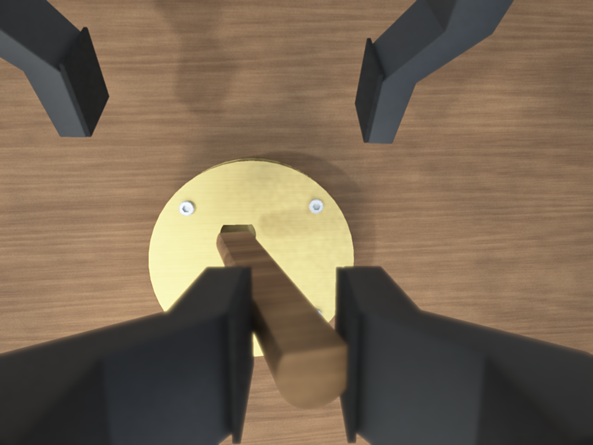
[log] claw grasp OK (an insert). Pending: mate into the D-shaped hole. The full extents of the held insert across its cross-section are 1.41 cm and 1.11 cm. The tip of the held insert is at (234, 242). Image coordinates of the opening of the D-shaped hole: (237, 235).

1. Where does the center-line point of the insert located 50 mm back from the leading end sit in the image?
(262, 286)

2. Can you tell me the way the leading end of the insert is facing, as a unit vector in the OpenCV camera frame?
[-0.29, -0.19, 0.94]

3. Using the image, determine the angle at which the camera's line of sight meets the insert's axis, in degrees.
16 degrees

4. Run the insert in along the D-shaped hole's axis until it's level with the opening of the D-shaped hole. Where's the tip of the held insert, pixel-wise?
(237, 227)

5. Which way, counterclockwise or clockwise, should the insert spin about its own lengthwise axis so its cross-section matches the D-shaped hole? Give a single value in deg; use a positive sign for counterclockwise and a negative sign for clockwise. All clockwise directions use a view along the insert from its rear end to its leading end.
0

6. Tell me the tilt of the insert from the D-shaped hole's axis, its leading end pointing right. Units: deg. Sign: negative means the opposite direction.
-11

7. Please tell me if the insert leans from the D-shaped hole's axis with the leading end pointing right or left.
left

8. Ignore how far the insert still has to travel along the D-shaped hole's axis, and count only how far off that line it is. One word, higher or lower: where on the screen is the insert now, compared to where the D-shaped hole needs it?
higher

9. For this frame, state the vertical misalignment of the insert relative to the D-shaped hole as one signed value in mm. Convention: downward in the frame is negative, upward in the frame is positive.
+3.7 mm
